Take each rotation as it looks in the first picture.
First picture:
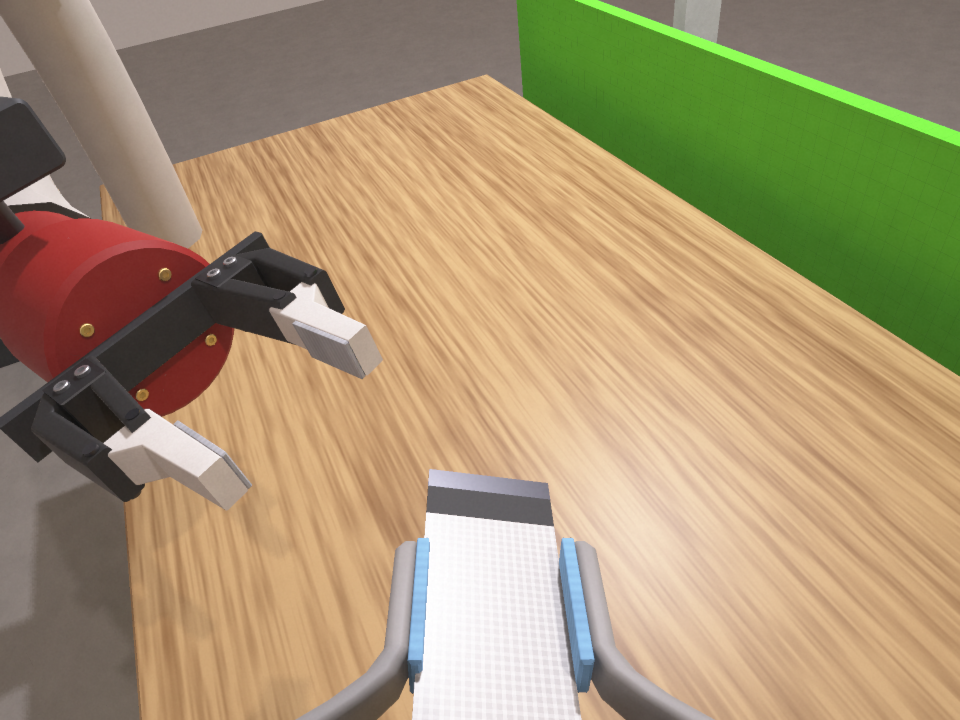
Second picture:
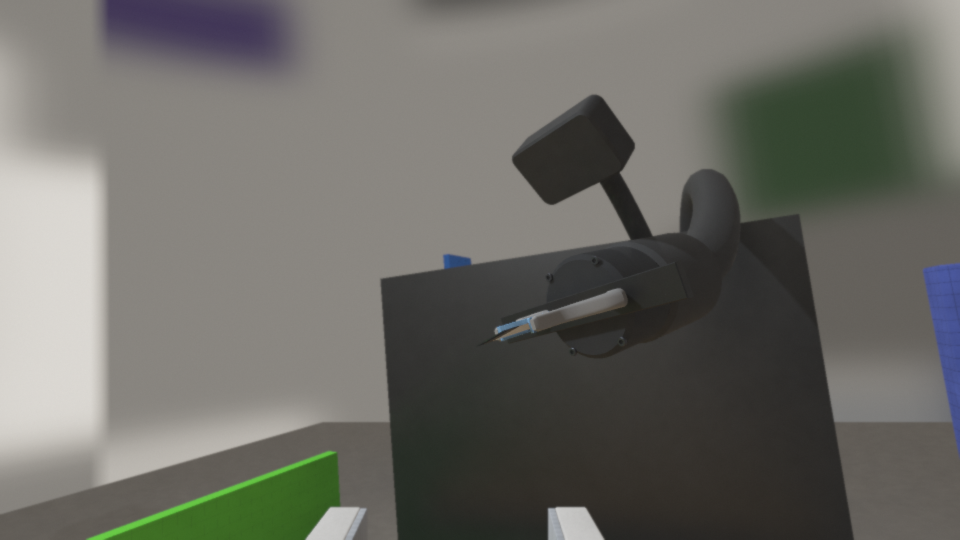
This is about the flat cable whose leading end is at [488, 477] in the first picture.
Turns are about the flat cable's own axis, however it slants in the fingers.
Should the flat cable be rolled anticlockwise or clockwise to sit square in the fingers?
anticlockwise
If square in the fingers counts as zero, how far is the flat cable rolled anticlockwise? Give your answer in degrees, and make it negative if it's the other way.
-9
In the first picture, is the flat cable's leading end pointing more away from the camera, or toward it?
away
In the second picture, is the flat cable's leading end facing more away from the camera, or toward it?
toward
